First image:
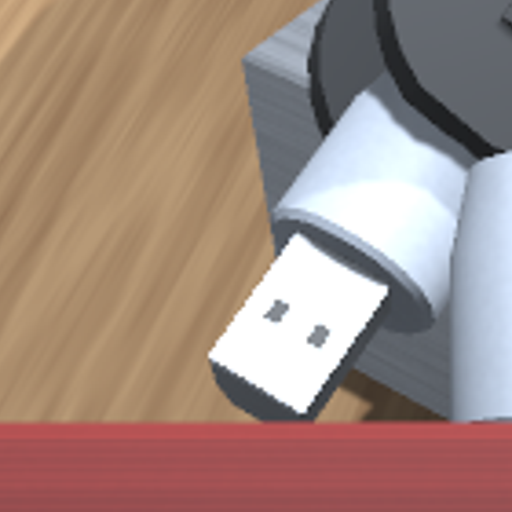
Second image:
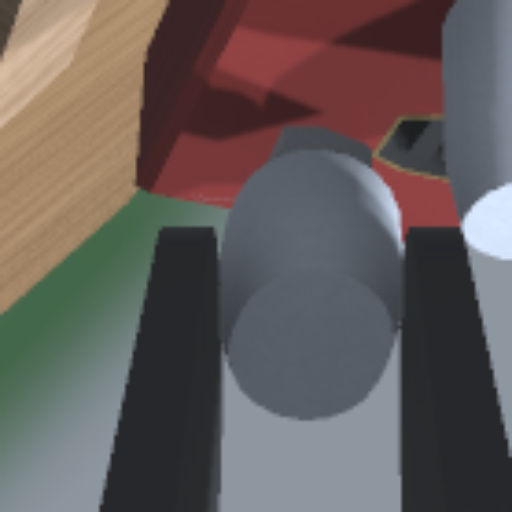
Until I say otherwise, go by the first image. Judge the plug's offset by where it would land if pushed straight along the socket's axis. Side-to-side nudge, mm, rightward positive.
0.6 mm

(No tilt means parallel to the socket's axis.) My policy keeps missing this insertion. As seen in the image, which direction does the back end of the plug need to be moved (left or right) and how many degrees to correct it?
Left, 33 degrees

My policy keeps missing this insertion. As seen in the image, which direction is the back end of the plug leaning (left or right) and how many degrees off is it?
Right, 33 degrees

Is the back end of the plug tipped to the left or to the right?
right

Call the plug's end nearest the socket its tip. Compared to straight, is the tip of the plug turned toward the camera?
Yes

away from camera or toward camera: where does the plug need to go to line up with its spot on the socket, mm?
toward camera, 10.5 mm
